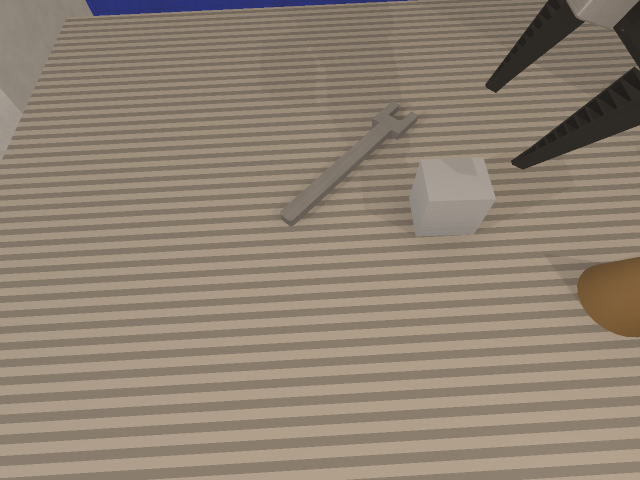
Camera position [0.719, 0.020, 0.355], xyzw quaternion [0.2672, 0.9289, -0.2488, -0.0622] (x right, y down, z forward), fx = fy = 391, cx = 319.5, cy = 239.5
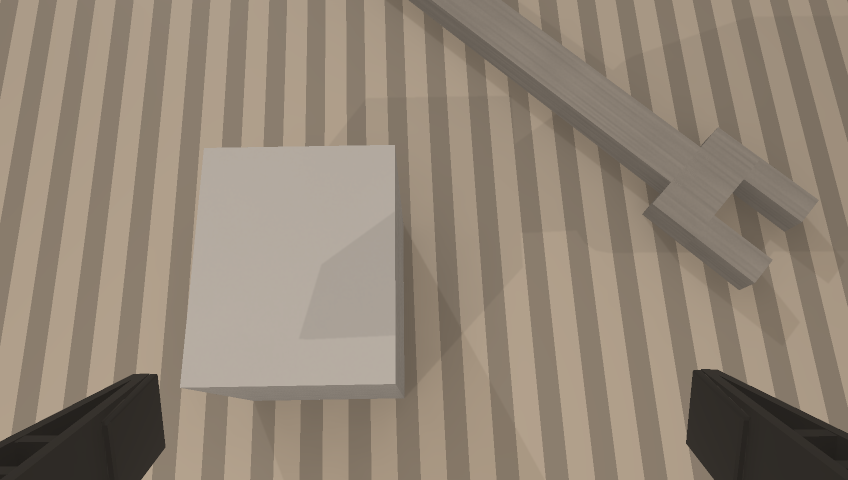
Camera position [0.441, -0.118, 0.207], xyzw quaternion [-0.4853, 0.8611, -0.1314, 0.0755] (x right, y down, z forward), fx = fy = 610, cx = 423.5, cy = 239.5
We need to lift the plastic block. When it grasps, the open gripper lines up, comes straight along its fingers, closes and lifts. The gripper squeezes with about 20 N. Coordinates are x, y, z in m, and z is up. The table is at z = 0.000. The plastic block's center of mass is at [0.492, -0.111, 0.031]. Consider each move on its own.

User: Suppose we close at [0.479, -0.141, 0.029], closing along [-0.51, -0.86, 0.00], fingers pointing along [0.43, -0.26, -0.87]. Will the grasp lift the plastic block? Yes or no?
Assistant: No

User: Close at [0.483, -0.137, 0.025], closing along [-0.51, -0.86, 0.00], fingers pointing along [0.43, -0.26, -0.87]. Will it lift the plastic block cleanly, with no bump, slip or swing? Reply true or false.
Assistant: false

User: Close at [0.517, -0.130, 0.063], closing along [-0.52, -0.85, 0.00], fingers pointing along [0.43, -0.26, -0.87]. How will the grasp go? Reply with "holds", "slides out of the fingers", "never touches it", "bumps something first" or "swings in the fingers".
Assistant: holds

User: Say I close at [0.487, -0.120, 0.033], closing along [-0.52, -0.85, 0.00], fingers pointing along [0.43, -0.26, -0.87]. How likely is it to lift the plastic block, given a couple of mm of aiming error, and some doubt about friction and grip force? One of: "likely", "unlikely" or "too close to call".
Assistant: likely

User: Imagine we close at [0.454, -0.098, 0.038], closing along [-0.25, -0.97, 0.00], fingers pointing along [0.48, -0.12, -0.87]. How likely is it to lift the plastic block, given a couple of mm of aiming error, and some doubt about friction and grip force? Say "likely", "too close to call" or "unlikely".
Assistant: unlikely

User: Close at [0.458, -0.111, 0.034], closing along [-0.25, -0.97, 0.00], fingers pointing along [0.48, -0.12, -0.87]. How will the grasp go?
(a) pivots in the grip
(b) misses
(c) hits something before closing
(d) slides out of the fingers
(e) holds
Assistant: d

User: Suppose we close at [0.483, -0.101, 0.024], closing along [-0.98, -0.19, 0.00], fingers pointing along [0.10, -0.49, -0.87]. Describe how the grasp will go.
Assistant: It slips out as the fingers close.

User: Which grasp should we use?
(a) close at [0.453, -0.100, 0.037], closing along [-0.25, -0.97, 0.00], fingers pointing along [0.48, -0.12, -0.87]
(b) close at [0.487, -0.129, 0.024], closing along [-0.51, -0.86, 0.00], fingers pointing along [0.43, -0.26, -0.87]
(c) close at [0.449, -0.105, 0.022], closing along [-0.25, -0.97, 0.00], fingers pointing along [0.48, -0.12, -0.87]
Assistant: (b)
